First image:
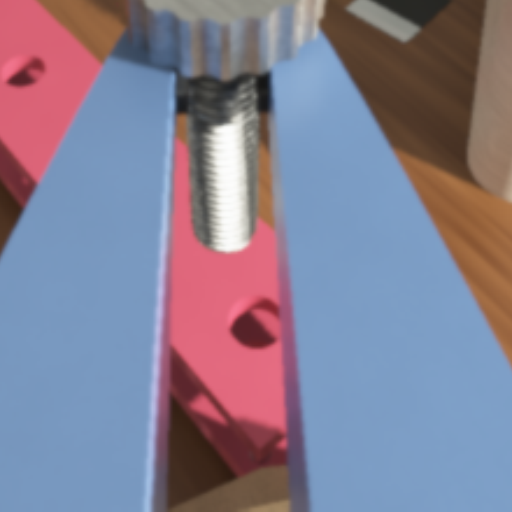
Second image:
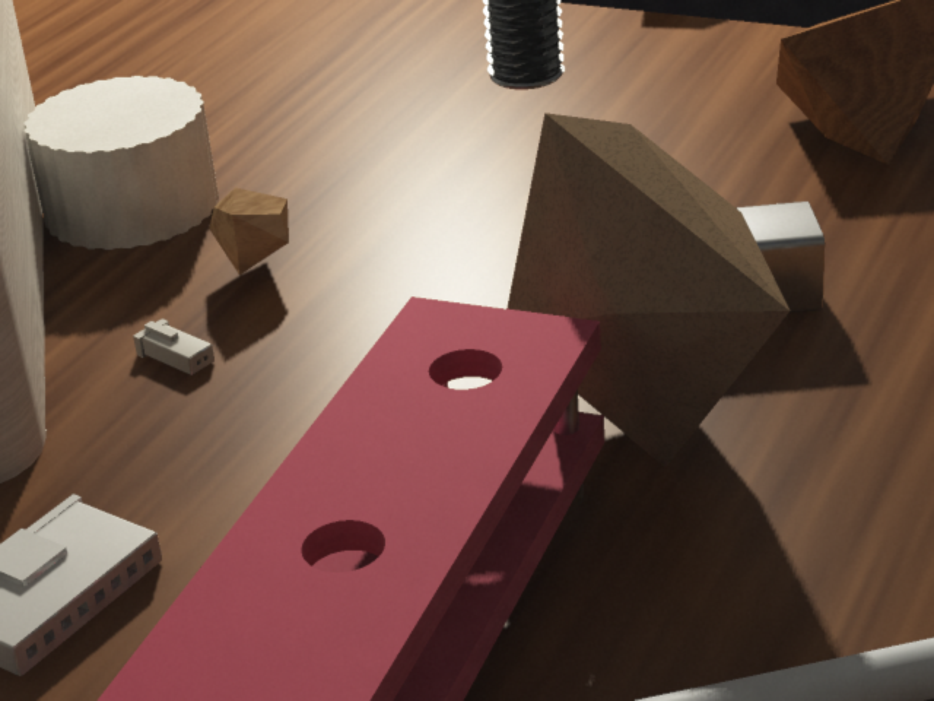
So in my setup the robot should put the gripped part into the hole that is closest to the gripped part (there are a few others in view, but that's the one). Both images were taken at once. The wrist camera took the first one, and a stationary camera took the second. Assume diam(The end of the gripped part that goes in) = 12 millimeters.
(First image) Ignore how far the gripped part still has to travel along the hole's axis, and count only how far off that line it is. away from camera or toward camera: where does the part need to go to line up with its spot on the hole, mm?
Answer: away from camera, 12 mm

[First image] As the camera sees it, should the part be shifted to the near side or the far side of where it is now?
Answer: the far side

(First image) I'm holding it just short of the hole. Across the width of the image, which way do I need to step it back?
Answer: To the right.

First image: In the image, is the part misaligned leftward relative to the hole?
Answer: Yes
